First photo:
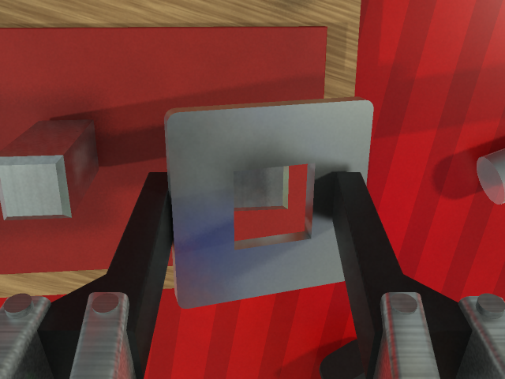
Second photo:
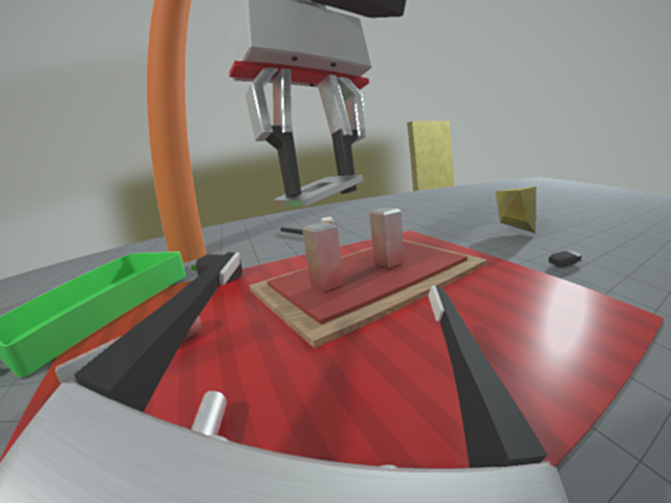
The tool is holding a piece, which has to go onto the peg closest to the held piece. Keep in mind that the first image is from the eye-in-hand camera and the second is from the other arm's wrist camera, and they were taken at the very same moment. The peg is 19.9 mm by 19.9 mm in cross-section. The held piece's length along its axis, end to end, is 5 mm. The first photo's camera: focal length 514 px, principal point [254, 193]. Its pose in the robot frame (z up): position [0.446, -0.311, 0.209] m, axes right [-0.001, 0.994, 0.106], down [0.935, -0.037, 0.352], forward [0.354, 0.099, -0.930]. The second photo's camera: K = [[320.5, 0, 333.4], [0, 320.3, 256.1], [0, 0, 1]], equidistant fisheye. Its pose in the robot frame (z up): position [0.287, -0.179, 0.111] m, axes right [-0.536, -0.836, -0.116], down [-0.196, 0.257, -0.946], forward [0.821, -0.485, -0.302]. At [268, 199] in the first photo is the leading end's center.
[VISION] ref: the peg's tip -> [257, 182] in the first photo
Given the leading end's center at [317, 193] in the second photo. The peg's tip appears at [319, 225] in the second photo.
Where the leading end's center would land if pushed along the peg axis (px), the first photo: [257, 169]
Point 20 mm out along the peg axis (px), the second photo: [315, 199]
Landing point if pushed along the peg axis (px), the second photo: [322, 225]
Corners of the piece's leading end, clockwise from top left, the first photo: [163, 108], [365, 95], [349, 270], [175, 300]
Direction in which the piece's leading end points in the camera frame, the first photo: [-0.31, -0.36, 0.88]
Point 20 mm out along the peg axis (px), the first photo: [265, 207]
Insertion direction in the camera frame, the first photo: [-0.11, -0.35, 0.93]
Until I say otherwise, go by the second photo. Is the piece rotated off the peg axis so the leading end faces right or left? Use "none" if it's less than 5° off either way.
Right
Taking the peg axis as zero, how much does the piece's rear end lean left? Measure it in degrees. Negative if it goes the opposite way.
11
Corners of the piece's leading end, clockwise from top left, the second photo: [274, 205], [327, 182], [364, 180], [304, 207]
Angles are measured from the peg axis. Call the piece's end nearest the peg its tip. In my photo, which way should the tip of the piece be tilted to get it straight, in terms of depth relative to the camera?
Toward the camera
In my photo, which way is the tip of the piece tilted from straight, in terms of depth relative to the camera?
Away from the camera
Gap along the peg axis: 25.0 mm
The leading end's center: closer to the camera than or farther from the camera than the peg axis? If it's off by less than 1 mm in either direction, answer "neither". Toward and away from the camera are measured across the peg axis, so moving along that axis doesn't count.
Closer
